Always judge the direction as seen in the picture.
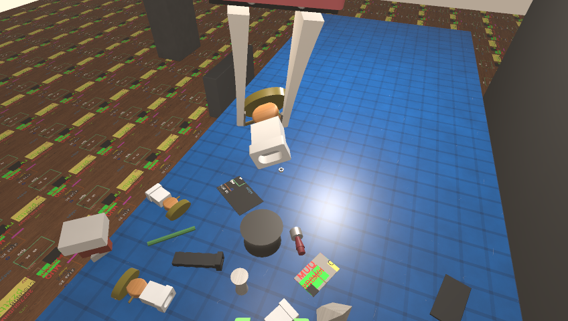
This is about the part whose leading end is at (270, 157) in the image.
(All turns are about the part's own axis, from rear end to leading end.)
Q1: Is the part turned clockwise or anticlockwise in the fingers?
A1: Anticlockwise

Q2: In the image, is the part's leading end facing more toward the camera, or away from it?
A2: Toward
